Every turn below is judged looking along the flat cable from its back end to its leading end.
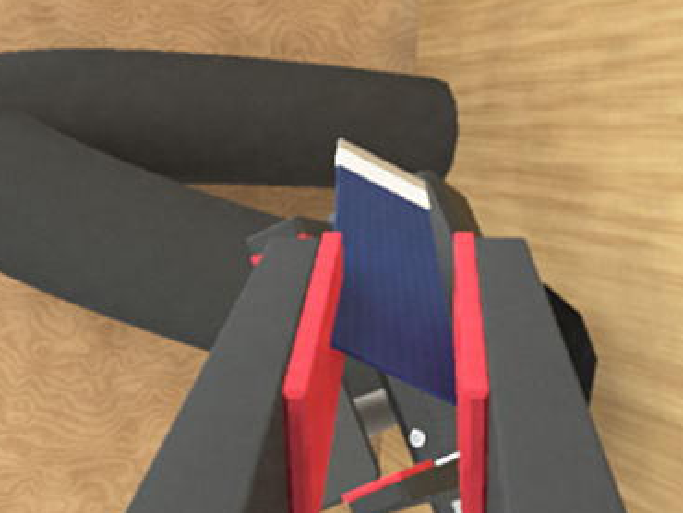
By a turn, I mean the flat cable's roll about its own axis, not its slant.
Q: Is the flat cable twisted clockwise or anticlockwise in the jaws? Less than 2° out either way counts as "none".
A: Clockwise
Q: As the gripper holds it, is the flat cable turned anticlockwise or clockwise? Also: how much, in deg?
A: Clockwise, 30°
